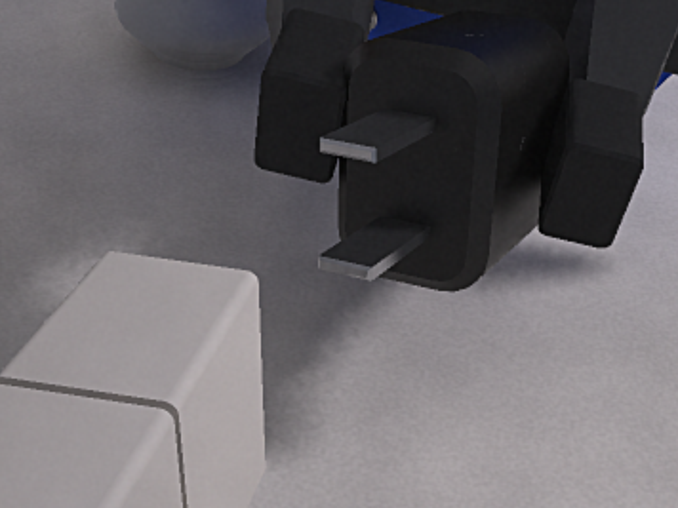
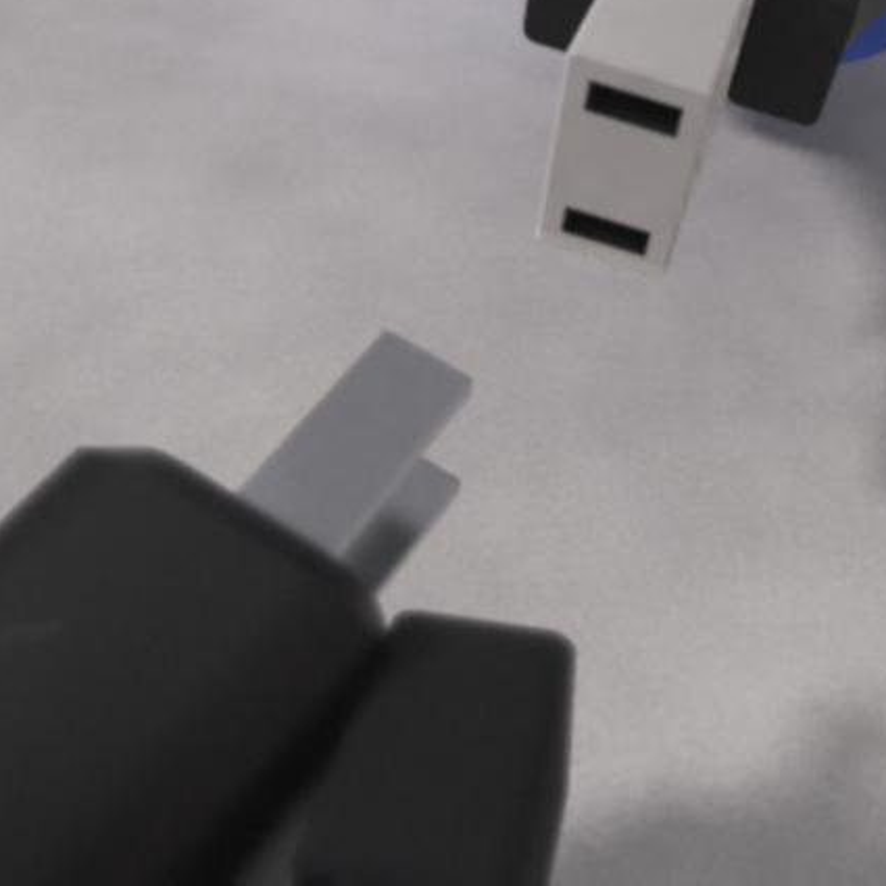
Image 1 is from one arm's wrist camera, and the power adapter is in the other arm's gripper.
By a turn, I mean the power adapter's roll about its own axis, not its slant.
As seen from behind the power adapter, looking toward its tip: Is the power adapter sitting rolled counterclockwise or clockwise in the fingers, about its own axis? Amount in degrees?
Clockwise, 10°
